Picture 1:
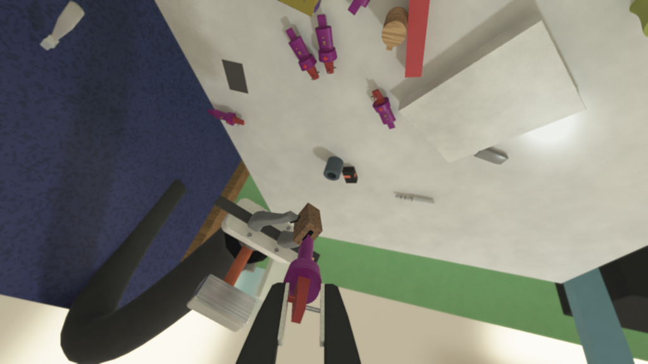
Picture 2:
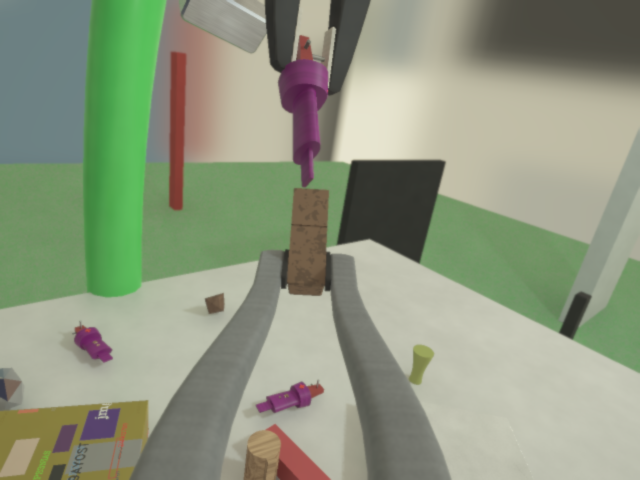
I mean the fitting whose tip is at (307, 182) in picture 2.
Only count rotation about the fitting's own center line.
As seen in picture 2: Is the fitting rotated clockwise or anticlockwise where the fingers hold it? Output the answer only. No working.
anticlockwise
